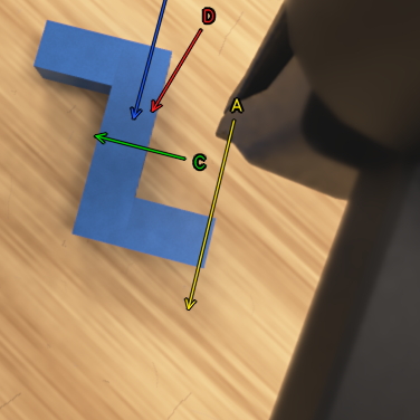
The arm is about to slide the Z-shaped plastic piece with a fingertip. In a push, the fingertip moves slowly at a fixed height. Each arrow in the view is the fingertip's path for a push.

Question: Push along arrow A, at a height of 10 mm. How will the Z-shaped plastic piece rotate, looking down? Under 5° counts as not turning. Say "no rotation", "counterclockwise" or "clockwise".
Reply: clockwise
